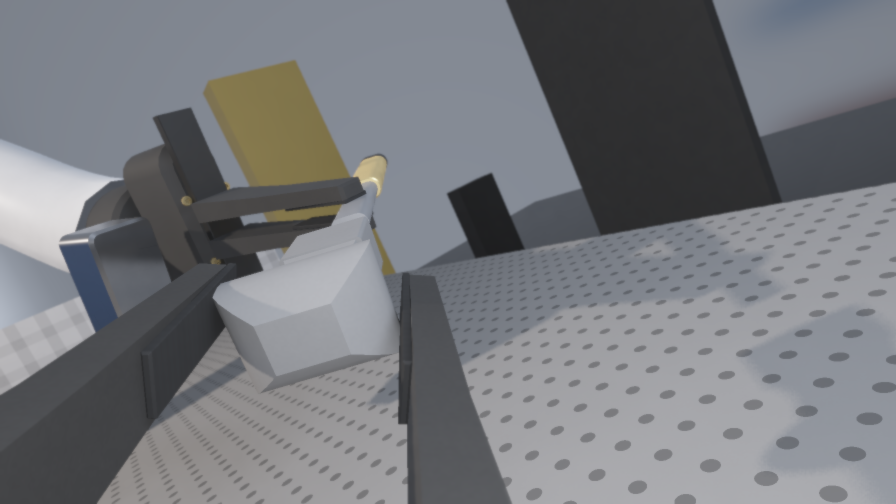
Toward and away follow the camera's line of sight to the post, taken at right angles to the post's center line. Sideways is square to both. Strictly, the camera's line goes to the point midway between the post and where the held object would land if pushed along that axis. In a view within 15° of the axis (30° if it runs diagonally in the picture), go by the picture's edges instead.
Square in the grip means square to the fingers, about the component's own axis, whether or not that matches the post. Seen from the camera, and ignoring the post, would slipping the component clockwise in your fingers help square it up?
Yes
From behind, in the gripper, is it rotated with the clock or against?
against
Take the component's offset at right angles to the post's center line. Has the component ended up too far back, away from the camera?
Yes
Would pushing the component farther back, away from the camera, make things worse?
Yes
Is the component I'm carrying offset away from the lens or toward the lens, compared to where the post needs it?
It's offset away from the lens.
